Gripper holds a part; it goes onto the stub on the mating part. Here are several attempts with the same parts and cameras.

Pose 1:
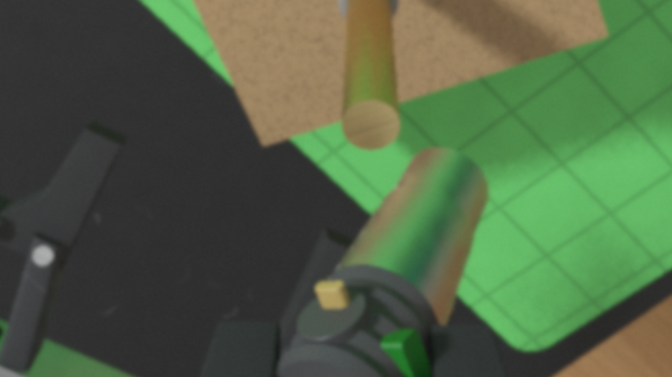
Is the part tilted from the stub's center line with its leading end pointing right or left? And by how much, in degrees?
right, 22°
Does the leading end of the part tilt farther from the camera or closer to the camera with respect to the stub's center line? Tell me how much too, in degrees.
farther, 3°
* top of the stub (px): (370, 125)

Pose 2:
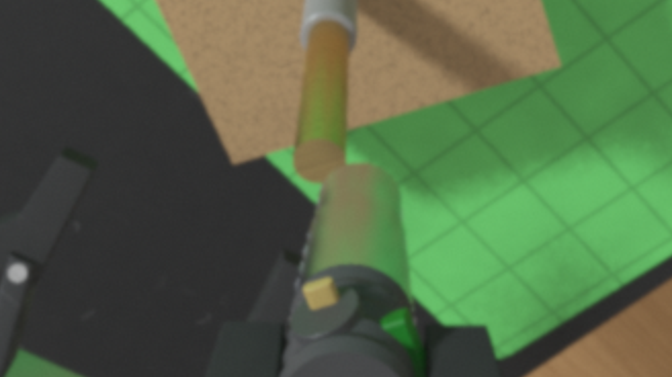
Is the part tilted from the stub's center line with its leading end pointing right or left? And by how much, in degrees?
right, 2°
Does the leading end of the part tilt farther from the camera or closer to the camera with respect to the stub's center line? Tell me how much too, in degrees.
farther, 9°
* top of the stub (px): (319, 161)

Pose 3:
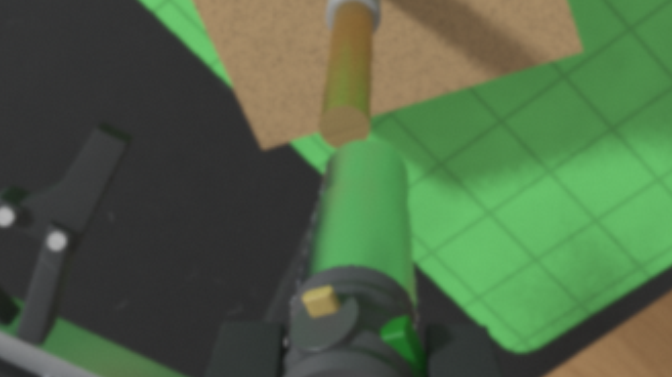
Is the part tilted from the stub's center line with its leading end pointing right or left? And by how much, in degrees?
right, 2°
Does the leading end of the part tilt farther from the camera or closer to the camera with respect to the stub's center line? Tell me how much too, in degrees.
farther, 1°
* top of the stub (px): (344, 128)

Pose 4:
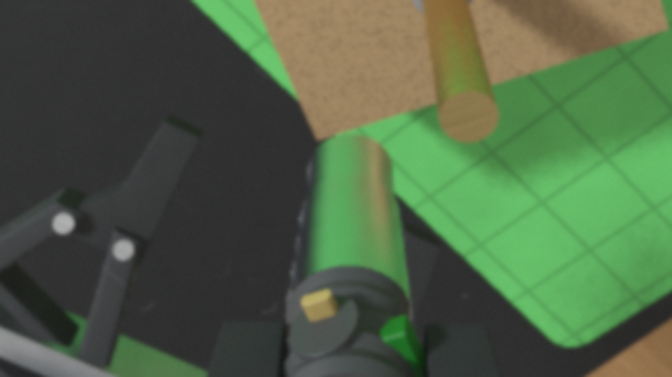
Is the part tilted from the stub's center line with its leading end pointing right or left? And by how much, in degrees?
0°
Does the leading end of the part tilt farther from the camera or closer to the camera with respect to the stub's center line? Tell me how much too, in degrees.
0°
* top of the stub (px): (468, 117)

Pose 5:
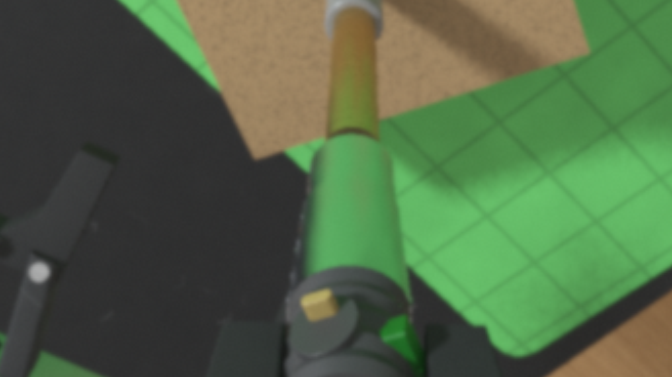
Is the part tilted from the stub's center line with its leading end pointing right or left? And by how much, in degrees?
0°
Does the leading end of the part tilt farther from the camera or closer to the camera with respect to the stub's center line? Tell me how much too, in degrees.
0°
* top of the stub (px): (352, 150)
